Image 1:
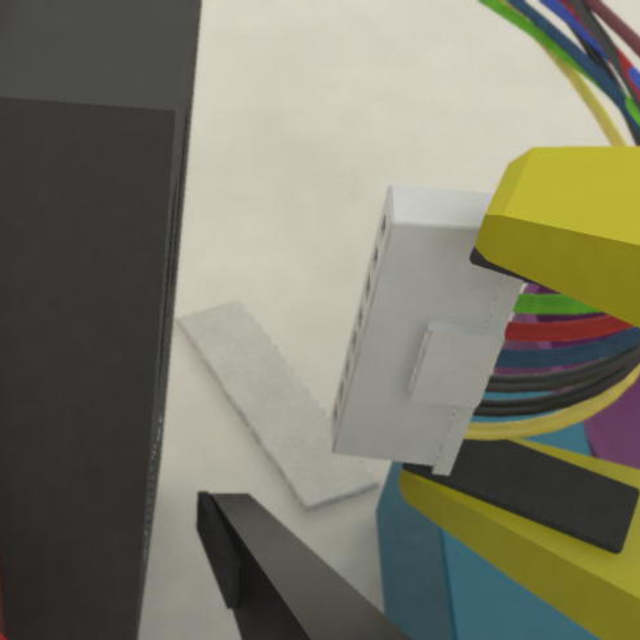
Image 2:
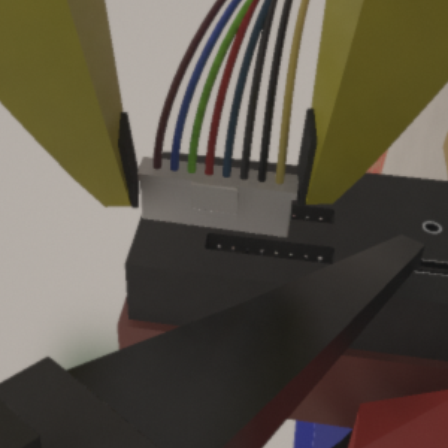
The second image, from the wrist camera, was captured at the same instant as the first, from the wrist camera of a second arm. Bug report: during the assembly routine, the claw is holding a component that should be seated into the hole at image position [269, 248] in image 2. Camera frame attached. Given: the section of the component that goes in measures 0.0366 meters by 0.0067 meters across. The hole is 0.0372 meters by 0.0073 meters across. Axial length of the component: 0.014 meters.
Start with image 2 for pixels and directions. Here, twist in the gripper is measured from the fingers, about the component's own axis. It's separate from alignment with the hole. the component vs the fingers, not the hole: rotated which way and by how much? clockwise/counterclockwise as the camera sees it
clockwise, 9.3°

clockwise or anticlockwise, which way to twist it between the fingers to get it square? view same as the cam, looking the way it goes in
anticlockwise

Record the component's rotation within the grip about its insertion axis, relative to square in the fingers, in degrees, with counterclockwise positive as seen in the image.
-9.3°

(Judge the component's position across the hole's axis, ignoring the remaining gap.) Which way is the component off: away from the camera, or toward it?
toward

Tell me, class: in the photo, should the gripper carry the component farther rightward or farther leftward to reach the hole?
It should carry it farther rightward.

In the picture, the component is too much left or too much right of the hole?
Too much left
